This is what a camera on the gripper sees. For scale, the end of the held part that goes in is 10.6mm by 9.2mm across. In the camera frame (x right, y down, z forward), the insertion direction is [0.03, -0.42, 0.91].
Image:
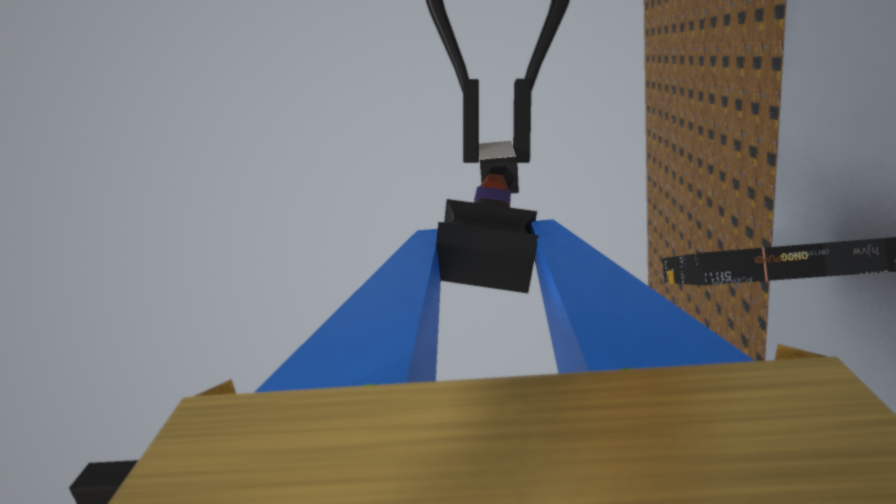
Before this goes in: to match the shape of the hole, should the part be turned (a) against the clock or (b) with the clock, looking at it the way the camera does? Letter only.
a
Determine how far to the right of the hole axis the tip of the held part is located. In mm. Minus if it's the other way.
-2.4
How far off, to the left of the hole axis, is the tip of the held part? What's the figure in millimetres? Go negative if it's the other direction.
2.4
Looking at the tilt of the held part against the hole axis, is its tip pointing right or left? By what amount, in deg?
Right, 5.1°
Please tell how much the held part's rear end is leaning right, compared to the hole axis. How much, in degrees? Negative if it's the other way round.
-5.1
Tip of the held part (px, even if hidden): [494, 185]
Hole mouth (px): [499, 179]
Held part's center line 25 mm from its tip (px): [491, 208]
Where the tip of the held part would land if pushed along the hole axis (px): [493, 179]
